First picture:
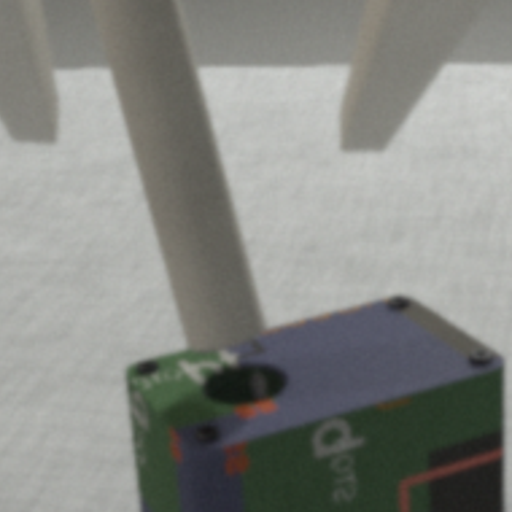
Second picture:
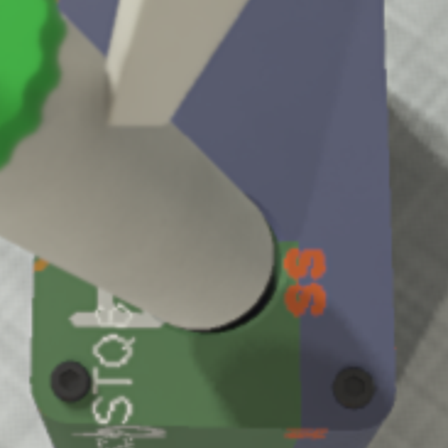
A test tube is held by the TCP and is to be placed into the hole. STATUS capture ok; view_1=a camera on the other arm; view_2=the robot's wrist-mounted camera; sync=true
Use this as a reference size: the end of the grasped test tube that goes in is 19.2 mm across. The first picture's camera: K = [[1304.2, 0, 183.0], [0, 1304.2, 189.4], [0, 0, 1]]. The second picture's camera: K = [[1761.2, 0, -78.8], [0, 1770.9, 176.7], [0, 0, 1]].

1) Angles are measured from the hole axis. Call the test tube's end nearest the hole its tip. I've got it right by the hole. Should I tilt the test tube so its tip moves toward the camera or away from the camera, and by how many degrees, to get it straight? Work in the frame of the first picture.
Tip away from the camera, 9°
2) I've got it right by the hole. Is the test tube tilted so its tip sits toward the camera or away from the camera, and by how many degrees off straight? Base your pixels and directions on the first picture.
Tip toward the camera, 9°
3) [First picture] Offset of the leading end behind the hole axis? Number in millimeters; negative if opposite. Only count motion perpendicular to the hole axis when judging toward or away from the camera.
0
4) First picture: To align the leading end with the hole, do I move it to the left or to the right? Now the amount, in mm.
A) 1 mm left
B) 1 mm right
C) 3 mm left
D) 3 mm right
D
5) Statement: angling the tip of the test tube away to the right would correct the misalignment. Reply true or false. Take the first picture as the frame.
false
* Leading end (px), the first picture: x=227, y=338
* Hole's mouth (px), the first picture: x=243, y=382
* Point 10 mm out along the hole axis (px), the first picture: x=240, y=344
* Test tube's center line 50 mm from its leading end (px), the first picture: x=171, y=132
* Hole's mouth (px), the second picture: x=207, y=260
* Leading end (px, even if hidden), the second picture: x=200, y=255
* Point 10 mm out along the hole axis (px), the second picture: x=209, y=240
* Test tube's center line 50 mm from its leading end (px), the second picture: x=100, y=184
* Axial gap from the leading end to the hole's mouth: 12 mm
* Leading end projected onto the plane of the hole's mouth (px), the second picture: x=198, y=277
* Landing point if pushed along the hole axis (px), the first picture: x=231, y=383
